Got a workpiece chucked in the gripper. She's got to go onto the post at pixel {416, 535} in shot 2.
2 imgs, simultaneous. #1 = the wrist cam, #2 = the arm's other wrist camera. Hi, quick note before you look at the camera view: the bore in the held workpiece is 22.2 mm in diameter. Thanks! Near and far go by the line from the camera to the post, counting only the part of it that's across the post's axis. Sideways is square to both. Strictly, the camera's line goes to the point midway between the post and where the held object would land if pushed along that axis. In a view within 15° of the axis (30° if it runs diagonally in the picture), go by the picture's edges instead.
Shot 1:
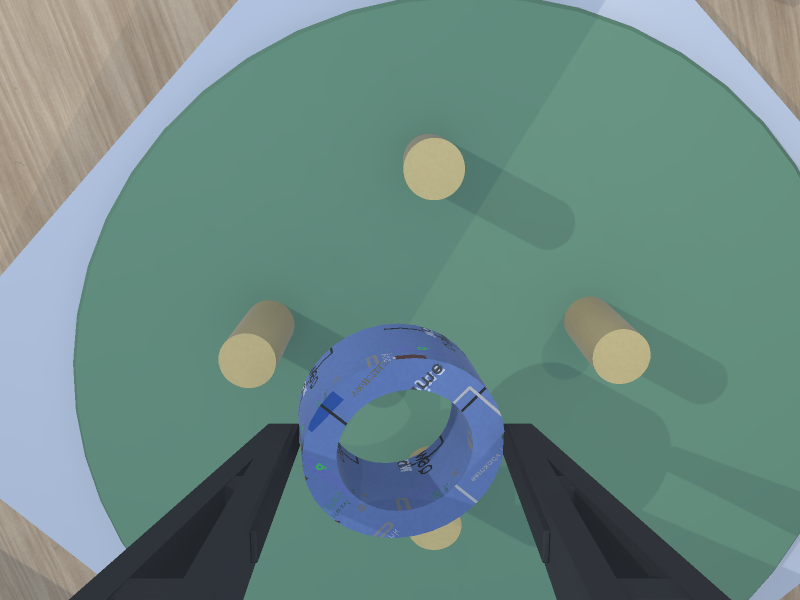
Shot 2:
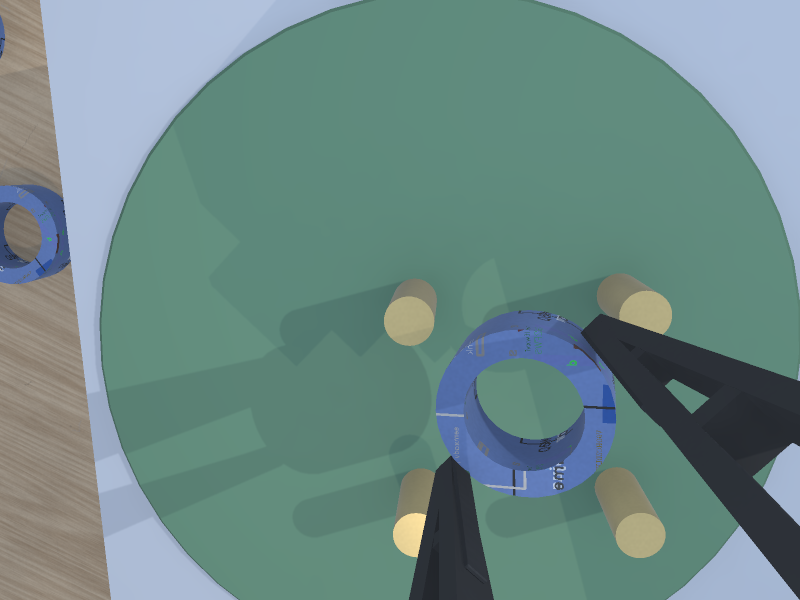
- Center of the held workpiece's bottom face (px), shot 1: (390, 408)
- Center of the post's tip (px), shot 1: (621, 356)
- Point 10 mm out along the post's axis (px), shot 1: (638, 375)
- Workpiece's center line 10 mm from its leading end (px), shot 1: (400, 437)
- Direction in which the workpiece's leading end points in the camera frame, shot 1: [-0.18, -0.34, 0.92]
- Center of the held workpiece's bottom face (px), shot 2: (530, 388)
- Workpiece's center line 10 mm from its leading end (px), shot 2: (525, 406)
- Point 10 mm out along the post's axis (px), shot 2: (414, 559)
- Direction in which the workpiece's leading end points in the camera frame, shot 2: [0.26, -0.23, 0.94]
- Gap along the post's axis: 5.4 mm
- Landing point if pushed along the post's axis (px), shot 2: (528, 380)
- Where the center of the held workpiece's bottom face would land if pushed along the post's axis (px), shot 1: (391, 397)
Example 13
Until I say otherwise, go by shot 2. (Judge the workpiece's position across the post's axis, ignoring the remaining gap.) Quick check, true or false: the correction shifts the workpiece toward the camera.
False
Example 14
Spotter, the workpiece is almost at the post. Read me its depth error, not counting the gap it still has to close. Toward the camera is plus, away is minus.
+34.2 mm
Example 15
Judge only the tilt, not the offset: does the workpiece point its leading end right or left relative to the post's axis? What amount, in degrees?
Right, 11 degrees
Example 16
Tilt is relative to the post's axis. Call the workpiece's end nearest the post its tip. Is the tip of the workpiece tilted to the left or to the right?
The tip is tilted to the right.
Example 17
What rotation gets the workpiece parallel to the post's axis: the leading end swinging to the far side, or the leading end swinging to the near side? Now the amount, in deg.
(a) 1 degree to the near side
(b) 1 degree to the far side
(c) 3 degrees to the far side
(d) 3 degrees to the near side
c
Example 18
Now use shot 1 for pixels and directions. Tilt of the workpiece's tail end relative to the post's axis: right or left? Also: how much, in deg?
Right, 7 degrees
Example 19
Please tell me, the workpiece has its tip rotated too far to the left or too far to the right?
Too far to the left.
